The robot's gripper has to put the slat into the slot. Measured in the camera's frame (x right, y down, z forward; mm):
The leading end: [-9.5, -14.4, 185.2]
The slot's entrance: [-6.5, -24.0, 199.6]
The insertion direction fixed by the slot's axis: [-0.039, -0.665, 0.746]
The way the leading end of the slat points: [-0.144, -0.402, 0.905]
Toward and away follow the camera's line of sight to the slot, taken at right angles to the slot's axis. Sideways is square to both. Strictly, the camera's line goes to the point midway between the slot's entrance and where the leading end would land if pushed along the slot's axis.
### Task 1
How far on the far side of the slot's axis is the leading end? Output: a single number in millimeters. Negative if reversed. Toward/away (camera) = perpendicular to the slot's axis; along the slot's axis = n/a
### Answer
-2
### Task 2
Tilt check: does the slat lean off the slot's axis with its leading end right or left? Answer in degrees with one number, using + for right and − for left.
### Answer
-6
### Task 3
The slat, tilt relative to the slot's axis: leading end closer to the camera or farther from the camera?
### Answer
Farther
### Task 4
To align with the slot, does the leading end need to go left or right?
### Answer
Right
